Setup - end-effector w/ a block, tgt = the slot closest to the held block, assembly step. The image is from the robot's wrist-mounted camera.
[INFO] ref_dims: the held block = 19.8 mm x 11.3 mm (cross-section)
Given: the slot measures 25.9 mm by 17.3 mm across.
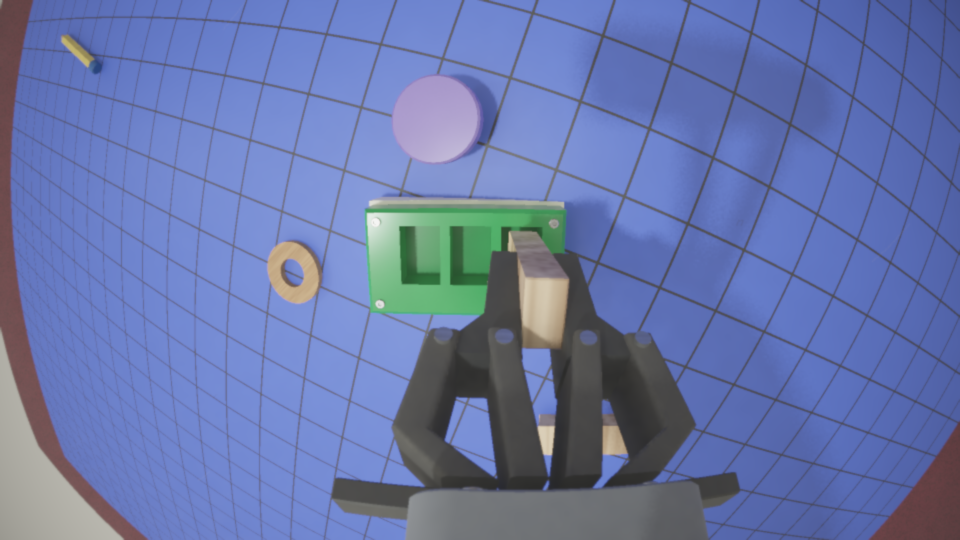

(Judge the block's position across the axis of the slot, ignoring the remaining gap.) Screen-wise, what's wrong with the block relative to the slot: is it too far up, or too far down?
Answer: It's too far up on the screen.
